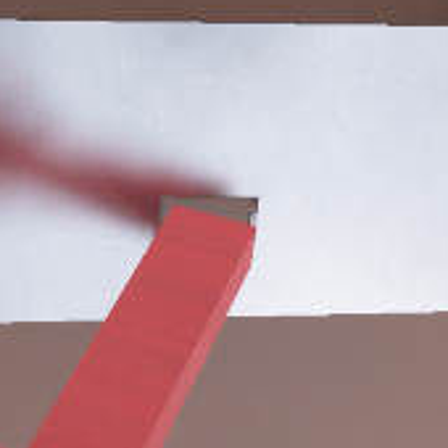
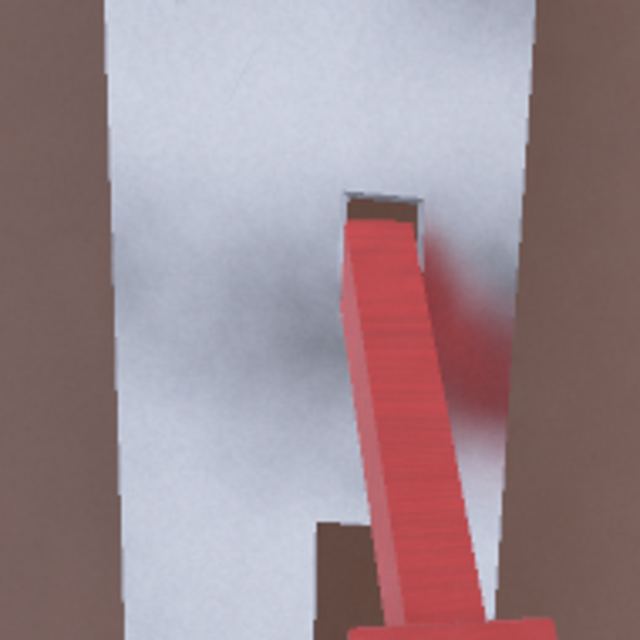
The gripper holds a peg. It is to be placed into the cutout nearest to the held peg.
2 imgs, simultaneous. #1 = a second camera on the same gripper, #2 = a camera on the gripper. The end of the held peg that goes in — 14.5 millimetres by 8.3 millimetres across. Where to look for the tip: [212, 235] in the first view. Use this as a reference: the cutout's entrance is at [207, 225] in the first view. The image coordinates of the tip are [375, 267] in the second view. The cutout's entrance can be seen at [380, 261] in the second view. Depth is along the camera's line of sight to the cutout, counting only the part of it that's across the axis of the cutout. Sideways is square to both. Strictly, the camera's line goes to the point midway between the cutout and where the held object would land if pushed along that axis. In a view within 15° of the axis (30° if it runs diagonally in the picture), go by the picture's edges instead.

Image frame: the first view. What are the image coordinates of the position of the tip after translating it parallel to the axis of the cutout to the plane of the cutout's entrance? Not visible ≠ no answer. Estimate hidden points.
[208, 224]

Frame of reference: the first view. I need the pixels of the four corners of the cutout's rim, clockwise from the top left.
[165, 201], [254, 200], [248, 249], [162, 250]

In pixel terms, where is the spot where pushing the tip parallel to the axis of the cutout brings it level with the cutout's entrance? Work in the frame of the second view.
[378, 260]

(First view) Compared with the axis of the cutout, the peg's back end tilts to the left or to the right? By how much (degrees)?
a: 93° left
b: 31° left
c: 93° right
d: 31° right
b

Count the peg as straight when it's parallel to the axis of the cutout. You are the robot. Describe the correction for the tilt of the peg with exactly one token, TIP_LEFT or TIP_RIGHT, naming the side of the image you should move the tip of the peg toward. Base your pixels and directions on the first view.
TIP_LEFT

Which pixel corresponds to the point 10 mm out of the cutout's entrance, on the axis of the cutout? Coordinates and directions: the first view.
[219, 252]

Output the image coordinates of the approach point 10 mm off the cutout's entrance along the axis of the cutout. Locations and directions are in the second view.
[373, 276]

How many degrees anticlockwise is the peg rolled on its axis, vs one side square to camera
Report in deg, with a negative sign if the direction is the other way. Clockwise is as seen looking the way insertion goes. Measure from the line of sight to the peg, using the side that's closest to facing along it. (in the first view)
18

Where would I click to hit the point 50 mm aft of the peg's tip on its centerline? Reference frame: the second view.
[424, 563]

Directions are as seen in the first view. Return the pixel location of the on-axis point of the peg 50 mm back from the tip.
[103, 434]

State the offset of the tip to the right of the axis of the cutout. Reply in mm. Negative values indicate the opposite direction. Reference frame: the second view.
-0.3
